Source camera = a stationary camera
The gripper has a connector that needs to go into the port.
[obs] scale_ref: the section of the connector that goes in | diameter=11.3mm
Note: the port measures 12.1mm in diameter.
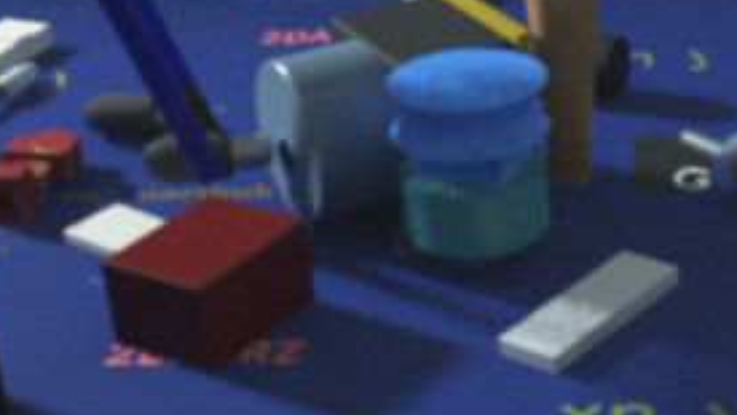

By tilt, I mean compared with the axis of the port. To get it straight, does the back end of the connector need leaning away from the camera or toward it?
Toward the camera
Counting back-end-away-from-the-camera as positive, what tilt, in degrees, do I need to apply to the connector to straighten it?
-24.4 degrees
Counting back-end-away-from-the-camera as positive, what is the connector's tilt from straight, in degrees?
24.4 degrees
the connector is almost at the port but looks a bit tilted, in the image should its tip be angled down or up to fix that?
its tip should be angled up.
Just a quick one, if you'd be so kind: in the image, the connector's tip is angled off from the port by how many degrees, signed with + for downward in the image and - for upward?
+9.6°
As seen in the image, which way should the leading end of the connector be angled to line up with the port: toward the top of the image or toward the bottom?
top
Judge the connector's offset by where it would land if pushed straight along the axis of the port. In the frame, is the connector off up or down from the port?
up
